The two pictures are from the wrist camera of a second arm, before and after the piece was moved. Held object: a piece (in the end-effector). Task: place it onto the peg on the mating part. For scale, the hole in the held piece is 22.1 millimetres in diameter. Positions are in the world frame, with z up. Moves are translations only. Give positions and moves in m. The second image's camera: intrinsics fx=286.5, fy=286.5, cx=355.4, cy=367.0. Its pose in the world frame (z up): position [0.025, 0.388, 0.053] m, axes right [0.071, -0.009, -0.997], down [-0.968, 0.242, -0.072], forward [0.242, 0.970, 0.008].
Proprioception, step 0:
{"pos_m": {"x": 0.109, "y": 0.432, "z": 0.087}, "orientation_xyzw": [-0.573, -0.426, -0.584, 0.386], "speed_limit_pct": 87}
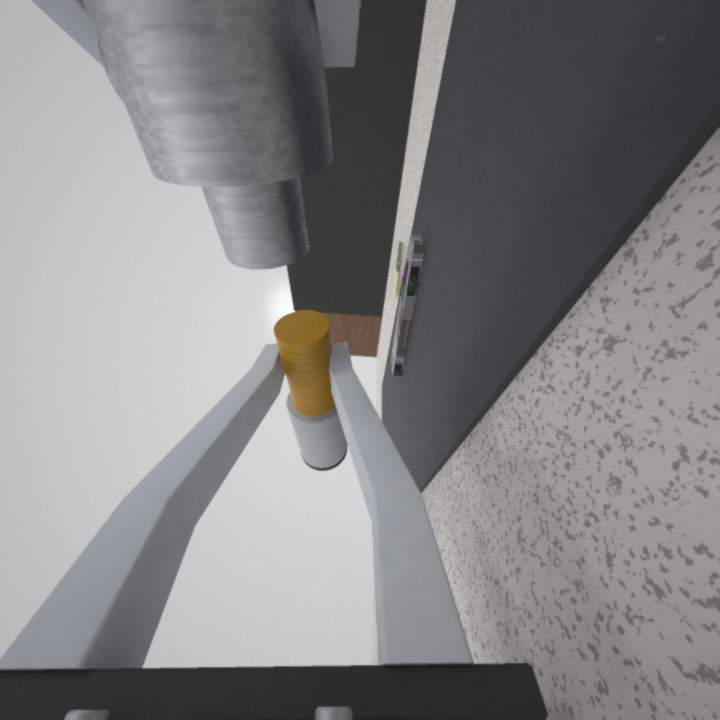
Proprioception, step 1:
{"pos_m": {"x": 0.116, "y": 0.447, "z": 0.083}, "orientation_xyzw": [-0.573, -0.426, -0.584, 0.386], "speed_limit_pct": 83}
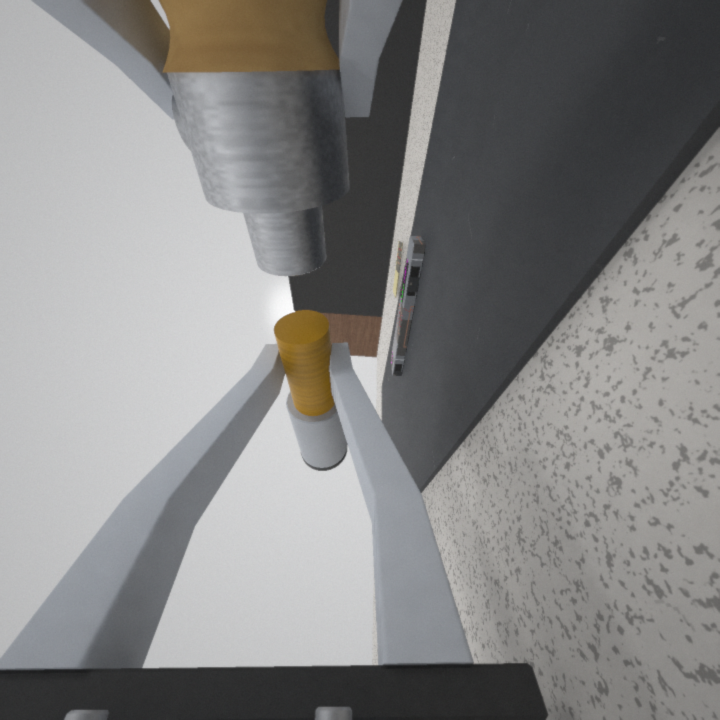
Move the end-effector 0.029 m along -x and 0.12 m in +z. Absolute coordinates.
{"x": 0.087, "y": 0.447, "z": 0.203}
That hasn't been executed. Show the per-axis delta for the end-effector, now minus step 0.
{"x": 0.007, "y": 0.015, "z": -0.004}
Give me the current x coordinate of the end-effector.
0.116
